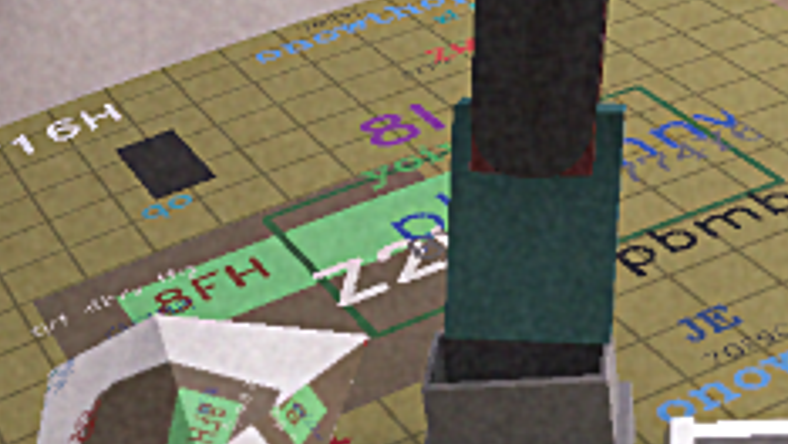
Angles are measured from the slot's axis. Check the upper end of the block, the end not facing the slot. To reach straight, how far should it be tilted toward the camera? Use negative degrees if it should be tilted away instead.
20.3°
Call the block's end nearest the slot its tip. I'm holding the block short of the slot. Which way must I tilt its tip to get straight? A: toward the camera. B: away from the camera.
B
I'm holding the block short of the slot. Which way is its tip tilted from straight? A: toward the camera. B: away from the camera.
A
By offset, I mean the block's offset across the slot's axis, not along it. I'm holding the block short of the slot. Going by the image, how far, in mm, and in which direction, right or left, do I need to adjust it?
2.4 mm, left
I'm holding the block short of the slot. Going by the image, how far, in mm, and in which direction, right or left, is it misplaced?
2.4 mm, right
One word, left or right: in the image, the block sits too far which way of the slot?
right
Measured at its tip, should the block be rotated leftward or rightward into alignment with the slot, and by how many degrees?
Rightward, 9.3°
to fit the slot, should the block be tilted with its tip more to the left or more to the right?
right
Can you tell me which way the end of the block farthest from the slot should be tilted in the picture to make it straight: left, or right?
Left
